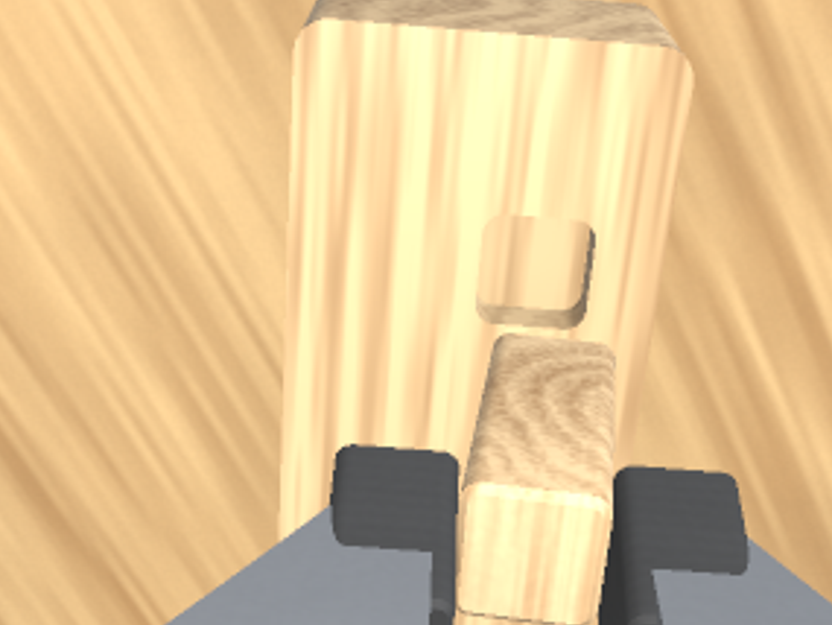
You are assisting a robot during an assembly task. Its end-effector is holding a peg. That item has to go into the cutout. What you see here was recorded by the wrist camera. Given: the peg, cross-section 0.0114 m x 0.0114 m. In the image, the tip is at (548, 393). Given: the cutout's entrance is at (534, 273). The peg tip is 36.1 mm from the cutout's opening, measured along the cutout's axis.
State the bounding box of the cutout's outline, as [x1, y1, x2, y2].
[473, 212, 598, 331]
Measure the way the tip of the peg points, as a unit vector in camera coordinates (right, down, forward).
[0.13, -0.50, 0.86]
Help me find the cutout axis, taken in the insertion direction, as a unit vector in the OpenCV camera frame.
[0.03, -0.51, 0.86]
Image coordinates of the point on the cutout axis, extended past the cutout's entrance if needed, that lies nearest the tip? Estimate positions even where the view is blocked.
(552, 394)
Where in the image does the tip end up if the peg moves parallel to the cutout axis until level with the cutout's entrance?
(532, 272)
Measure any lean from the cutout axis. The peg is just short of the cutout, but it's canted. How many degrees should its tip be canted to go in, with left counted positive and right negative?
+5°
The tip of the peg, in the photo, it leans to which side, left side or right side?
right
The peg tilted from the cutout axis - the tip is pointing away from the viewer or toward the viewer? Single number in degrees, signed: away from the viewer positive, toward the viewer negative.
1
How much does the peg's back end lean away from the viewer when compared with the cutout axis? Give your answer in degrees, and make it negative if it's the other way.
-1
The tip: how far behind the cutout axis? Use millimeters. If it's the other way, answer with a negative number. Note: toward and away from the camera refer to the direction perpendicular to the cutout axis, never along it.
0
